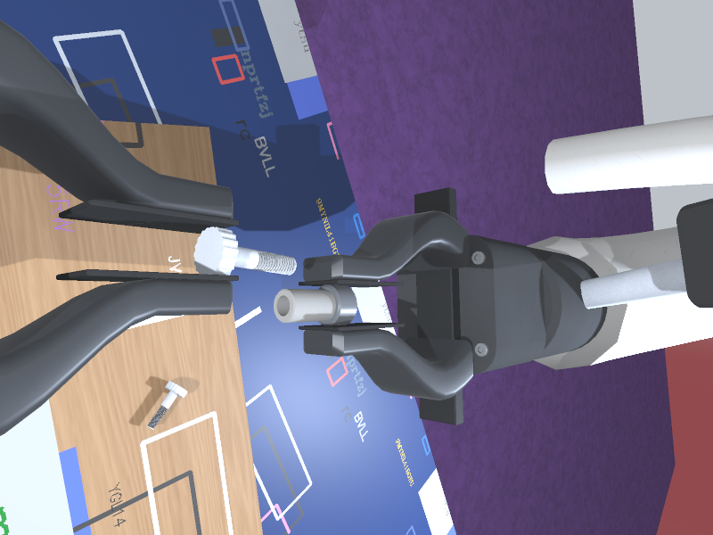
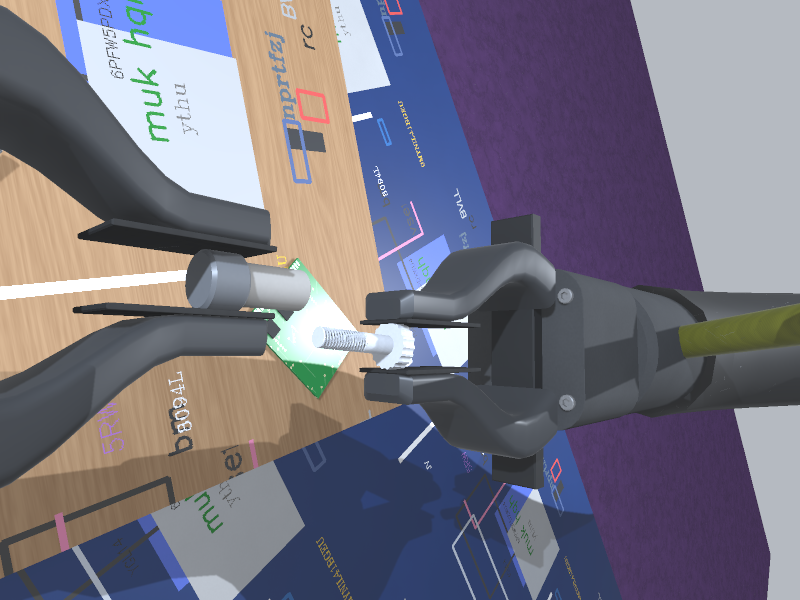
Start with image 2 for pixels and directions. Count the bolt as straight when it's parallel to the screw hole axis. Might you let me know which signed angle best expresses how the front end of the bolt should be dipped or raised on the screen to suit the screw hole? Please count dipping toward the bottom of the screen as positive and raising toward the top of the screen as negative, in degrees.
+4°
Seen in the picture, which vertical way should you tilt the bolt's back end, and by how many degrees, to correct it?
Up, 4°
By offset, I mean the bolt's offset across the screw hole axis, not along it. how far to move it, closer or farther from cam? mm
farther, 6 mm
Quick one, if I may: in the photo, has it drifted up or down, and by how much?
Down, 10 mm
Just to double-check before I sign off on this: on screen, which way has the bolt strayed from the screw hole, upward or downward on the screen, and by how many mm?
Downward, 10 mm
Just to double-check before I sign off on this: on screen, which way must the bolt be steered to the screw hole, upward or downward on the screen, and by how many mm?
Upward, 10 mm
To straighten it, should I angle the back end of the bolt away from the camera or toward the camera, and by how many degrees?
Away from the camera, 3 degrees
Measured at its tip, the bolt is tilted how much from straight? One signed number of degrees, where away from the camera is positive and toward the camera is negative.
+3°
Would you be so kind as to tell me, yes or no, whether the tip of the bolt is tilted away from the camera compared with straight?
Yes
